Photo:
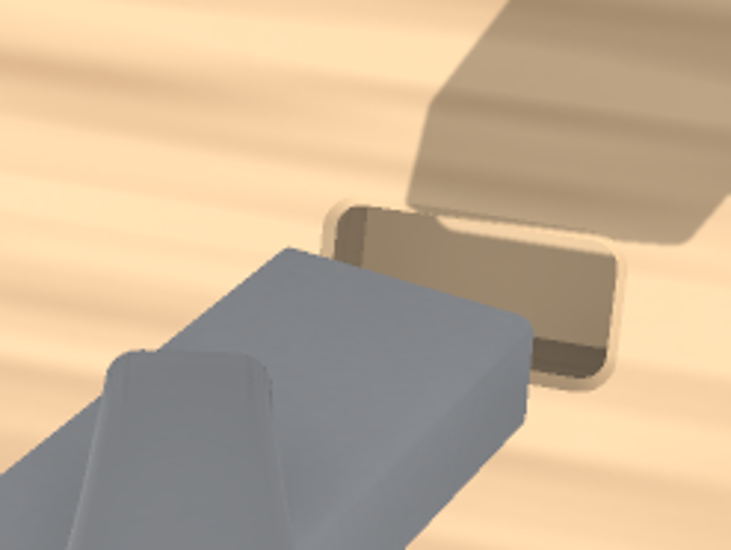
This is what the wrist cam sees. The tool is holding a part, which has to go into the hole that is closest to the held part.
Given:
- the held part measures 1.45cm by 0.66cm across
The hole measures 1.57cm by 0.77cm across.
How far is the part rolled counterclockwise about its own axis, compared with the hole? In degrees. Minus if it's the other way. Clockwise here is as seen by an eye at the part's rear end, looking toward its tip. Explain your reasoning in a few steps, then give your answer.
Across its tip, its midline runs from (296, 296) to (521, 365)
Matched to the hole, that would run from (296, 302) to (521, 359)
So it's rolled about 3° clockwise
Answer: -3
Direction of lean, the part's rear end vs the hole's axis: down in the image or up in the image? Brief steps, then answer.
Tip at (406, 330)
10 mm back along its center line: (314, 414)
If it were straight, that would be at (359, 377)
The difference has a component of 44.3 px down in the image
At about 20.12 px/mm, that's 44.3 / 20.12 = 2.2 mm
Its rear end leans asin(2.2 / 10) = 13° that way, so its tip points up in the image
Answer: Down
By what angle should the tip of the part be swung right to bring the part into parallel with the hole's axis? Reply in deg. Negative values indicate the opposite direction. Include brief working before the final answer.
Tip at (406, 330)
10 mm back along its center line: (314, 414)
If it were straight, that would be at (359, 377)
The difference has a component of 46.7 px left
At about 20.19 px/mm, that's 46.7 / 20.19 = 2.3 mm
Its rear end leans asin(2.3 / 10) = 13° that way, so its tip points right
Answer: -13
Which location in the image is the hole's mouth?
(467, 293)
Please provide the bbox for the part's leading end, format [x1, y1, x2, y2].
[294, 255, 525, 407]
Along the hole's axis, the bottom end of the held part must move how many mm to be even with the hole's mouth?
9.7 mm
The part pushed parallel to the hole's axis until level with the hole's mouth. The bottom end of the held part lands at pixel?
(447, 291)
